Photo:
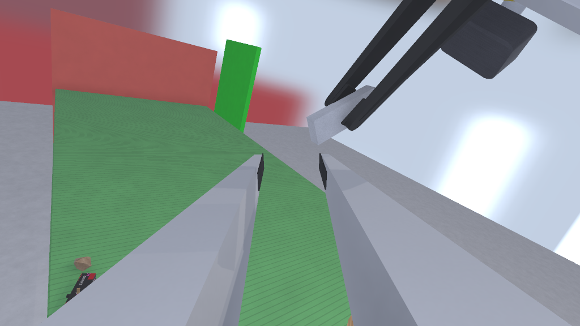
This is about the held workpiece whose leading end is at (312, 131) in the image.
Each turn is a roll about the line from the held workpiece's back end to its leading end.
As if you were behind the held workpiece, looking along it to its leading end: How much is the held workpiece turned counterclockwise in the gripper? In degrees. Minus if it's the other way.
-26

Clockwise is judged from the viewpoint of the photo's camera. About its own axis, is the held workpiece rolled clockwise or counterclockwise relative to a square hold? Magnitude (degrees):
Counterclockwise, 26°

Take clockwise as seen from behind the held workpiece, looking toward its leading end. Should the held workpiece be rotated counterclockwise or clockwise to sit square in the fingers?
Counterclockwise

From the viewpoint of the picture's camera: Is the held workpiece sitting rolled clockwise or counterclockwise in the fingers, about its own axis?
Counterclockwise
